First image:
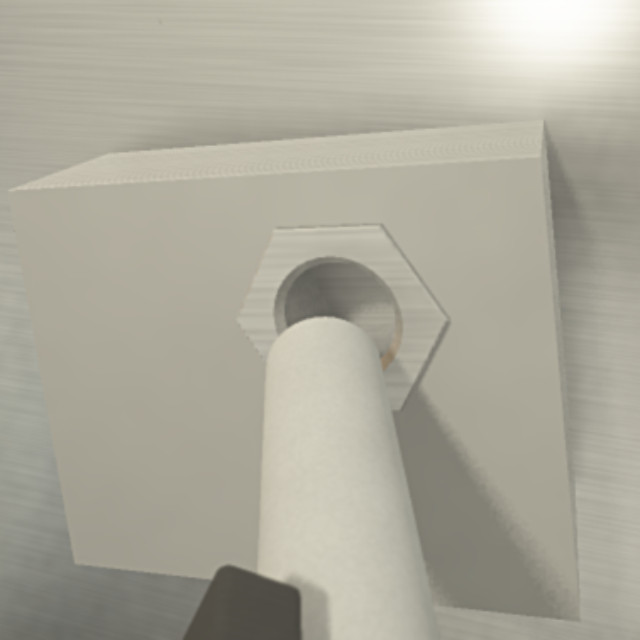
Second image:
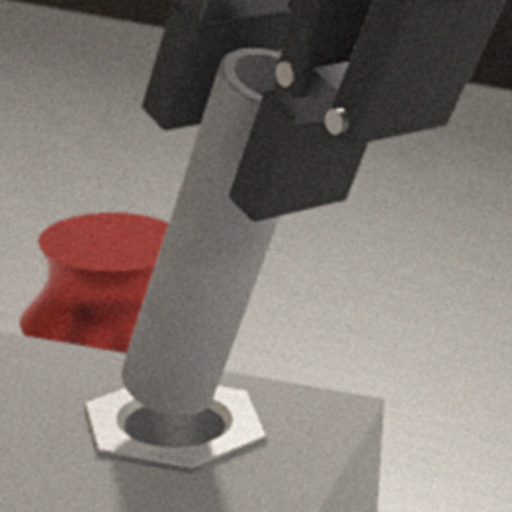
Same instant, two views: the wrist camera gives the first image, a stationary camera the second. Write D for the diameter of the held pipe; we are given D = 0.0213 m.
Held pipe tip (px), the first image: (323,369)
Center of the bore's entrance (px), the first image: (336,320)
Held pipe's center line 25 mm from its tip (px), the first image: (331,458)
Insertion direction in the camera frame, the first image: [0.30, -0.17, 0.94]
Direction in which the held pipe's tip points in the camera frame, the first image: [-0.02, -0.26, 0.97]
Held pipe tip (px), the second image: (168,382)
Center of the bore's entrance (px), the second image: (174,418)
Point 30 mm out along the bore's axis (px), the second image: (175,298)
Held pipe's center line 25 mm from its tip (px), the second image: (197,297)
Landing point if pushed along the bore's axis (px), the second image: (167,427)
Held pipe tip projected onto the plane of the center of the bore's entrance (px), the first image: (339,342)
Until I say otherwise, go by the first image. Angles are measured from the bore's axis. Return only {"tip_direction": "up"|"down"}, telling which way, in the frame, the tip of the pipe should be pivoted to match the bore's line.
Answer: {"tip_direction": "down"}
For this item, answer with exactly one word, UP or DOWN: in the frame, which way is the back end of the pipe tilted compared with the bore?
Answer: DOWN
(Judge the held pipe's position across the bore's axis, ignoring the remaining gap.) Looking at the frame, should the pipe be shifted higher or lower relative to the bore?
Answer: Higher
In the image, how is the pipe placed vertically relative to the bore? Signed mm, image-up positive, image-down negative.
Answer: -5 mm
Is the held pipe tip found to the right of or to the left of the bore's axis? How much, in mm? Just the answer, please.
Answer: 1 mm right
